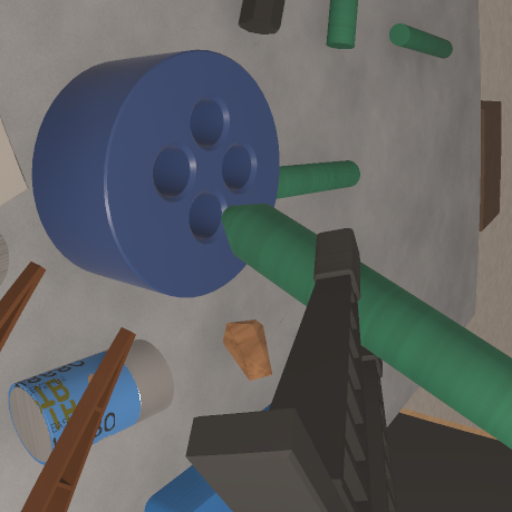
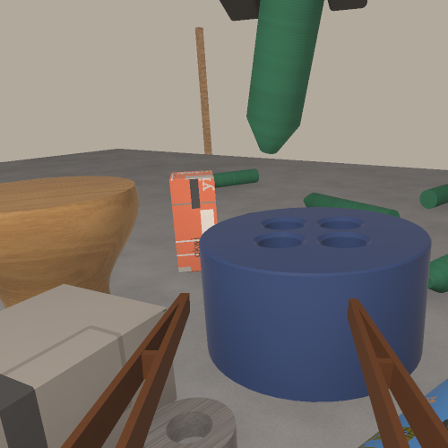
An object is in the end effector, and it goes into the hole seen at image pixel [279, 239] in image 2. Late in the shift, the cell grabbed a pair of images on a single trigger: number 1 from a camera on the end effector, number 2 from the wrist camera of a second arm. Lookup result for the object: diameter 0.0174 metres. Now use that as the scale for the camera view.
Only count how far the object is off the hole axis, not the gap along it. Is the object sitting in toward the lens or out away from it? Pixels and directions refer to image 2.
in
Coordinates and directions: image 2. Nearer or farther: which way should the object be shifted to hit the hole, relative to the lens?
Farther
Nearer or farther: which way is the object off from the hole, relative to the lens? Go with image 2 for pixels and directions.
Nearer
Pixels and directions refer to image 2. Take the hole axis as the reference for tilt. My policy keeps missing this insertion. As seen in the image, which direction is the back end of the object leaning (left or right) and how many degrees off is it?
Right, 10 degrees
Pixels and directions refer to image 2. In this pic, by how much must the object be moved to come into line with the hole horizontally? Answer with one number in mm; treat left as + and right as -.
-3.1 mm
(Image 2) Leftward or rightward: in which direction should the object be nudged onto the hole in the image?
Rightward
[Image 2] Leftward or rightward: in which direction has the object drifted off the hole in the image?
Leftward
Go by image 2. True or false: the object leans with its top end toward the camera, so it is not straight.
True
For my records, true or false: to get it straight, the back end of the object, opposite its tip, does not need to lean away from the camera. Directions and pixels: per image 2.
False
